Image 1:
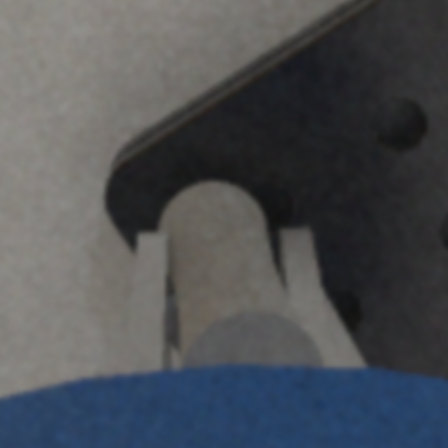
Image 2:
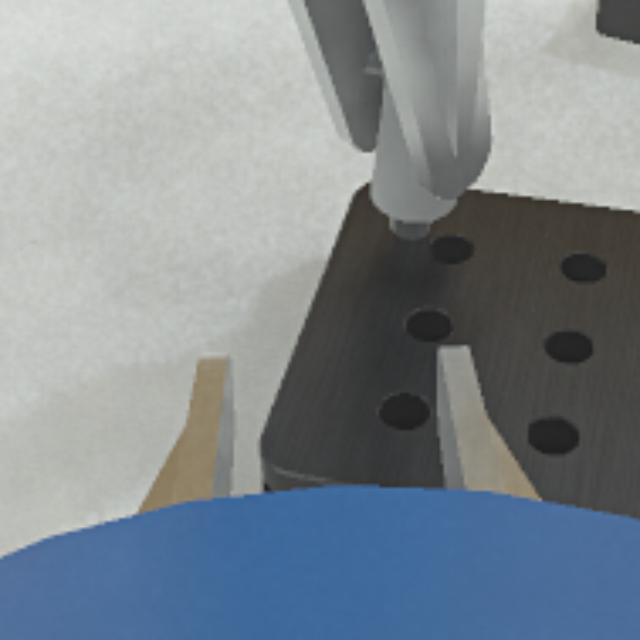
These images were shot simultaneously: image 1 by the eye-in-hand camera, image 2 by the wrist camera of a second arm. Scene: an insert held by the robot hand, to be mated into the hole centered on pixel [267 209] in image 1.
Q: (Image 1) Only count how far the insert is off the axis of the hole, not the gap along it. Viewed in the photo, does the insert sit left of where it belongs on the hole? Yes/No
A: Yes
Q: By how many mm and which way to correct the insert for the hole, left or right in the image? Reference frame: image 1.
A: 7.3 mm right
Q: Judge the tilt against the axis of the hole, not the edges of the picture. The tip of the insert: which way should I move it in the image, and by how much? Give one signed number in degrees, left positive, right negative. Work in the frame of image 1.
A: -4°
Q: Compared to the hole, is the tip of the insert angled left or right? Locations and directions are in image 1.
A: Left.
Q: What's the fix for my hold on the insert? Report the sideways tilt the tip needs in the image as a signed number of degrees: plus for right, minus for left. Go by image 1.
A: 4°
